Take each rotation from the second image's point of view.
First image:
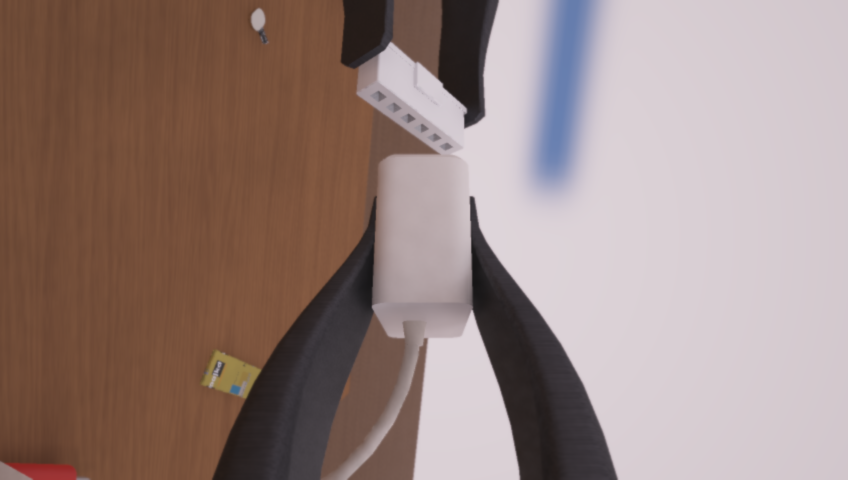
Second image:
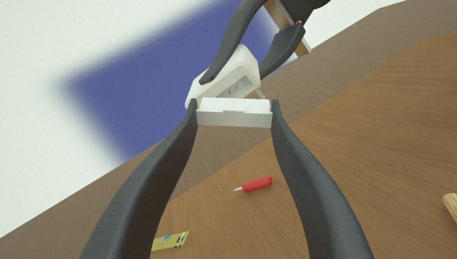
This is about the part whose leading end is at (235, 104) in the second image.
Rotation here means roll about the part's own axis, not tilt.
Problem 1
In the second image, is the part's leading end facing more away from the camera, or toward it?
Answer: away
